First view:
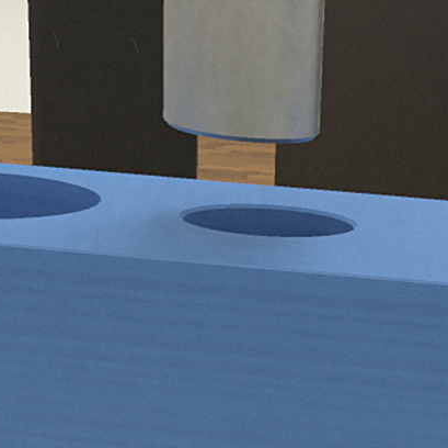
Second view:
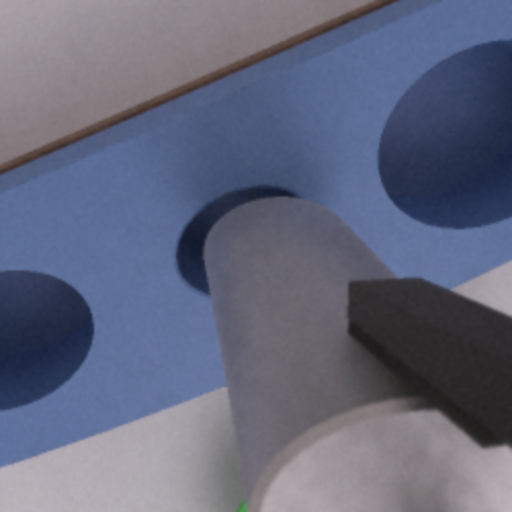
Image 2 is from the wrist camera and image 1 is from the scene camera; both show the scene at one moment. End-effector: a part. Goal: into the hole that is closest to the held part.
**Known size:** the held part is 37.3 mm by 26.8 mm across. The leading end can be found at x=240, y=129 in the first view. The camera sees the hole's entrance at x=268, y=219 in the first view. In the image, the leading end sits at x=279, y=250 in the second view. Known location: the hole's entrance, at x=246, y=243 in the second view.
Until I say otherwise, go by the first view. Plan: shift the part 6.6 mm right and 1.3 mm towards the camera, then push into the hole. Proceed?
Not yet. Twist the part 23° counterclockwise, as seen from its back end. Then make that move, and push it straight in.
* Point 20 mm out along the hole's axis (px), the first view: x=271, y=131
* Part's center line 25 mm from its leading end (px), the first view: x=243, y=14
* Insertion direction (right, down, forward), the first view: [-0.06, 0.95, 0.30]
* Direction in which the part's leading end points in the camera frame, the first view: [-0.07, 0.95, 0.31]
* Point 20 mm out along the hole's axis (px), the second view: x=254, y=261
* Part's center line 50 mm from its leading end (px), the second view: x=309, y=307
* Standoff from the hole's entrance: 19.8 mm
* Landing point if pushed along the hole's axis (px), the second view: x=269, y=233
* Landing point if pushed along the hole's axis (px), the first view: x=239, y=217
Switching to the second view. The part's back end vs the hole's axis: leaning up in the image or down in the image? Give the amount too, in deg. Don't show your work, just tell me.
0°
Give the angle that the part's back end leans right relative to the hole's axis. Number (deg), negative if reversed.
0
